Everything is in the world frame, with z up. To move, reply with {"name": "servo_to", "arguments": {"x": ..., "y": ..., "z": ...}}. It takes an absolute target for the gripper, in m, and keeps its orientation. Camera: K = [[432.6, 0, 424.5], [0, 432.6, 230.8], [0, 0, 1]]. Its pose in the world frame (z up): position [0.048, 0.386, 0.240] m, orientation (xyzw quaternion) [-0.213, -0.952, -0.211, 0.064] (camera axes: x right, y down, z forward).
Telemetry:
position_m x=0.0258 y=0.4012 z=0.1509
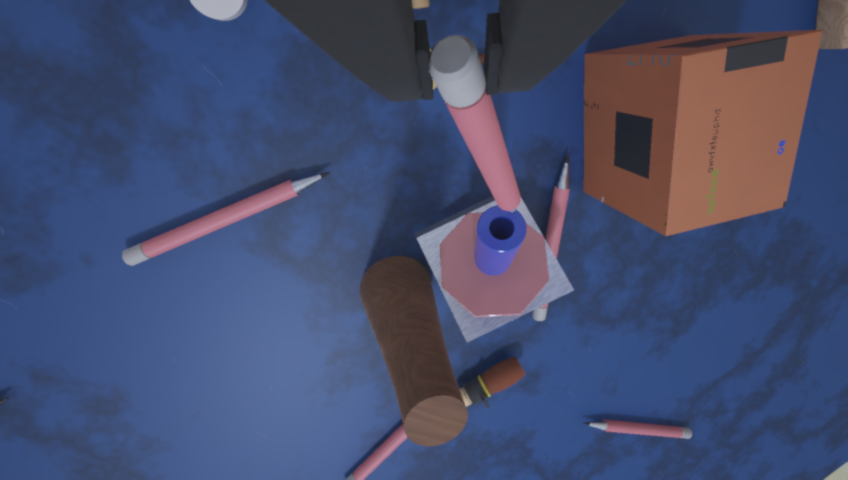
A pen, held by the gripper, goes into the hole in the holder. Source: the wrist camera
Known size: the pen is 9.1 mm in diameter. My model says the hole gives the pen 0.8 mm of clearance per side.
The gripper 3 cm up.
{"name": "servo_to", "arguments": {"x": 0.0258, "y": 0.4012, "z": 0.1809}}
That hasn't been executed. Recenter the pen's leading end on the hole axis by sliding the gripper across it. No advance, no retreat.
{"name": "servo_to", "arguments": {"x": 0.0332, "y": 0.4039, "z": 0.1533}}
